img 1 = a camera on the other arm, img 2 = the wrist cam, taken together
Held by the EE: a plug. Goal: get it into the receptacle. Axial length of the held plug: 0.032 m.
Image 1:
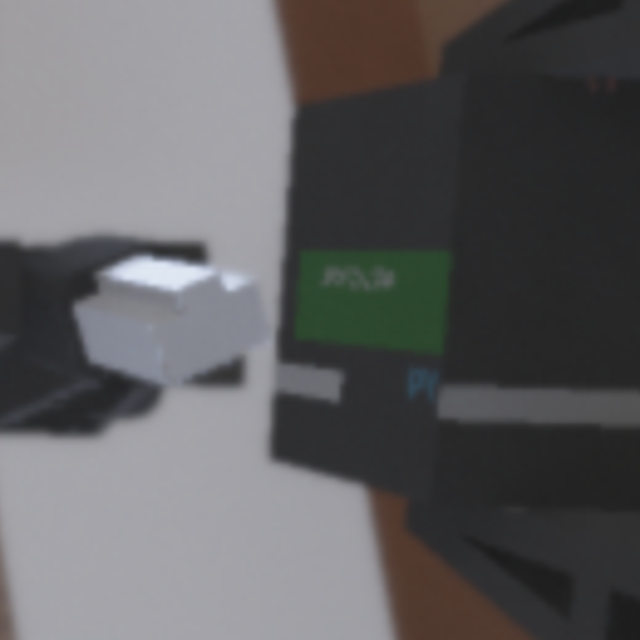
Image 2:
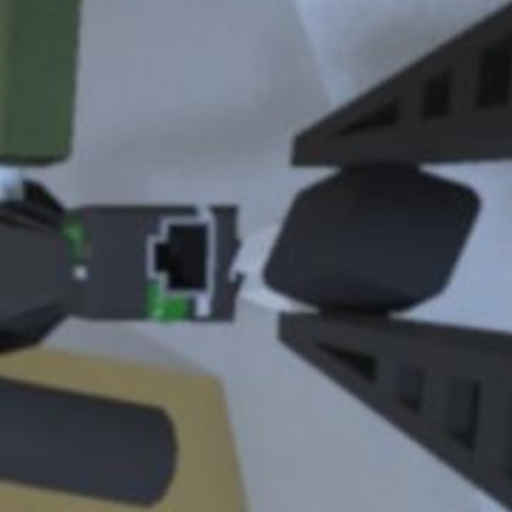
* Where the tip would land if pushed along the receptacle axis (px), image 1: (407, 354)
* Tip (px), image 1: (214, 333)
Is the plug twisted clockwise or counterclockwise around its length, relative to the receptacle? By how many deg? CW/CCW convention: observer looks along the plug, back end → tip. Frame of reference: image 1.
Clockwise, 23 degrees
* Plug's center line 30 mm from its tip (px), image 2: (396, 232)
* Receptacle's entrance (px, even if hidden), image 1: (387, 339)
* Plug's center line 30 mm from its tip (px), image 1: (58, 295)
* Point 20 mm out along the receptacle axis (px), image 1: (249, 325)
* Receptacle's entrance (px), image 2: (187, 257)
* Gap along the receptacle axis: 29.4 mm
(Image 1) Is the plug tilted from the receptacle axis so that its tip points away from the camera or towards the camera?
Away
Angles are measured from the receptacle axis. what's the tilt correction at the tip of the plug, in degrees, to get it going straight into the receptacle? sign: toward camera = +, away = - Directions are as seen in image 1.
+8°
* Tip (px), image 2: (277, 267)
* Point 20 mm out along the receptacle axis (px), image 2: (239, 256)
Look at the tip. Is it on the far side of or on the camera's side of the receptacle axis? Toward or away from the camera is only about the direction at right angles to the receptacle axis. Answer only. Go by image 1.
Far side
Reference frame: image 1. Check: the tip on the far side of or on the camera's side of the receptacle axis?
Far side
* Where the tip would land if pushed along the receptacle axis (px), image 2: (193, 266)
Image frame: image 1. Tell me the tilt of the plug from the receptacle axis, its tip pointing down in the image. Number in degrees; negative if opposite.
4
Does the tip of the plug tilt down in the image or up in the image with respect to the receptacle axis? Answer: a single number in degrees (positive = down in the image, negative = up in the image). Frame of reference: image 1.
4
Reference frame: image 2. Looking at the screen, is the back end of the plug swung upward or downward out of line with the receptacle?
upward
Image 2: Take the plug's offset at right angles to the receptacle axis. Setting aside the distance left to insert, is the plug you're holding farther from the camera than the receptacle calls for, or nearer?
Farther
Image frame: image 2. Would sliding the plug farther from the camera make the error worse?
Yes
